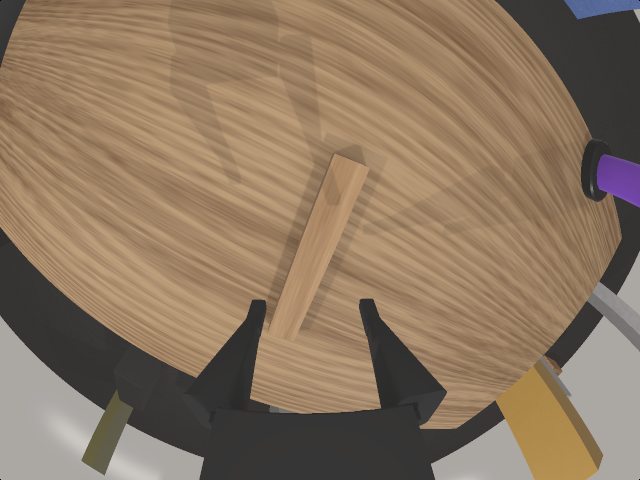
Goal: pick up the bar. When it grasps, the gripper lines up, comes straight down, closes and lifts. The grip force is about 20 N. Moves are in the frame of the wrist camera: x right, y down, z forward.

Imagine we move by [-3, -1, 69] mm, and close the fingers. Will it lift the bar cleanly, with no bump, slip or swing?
Yes
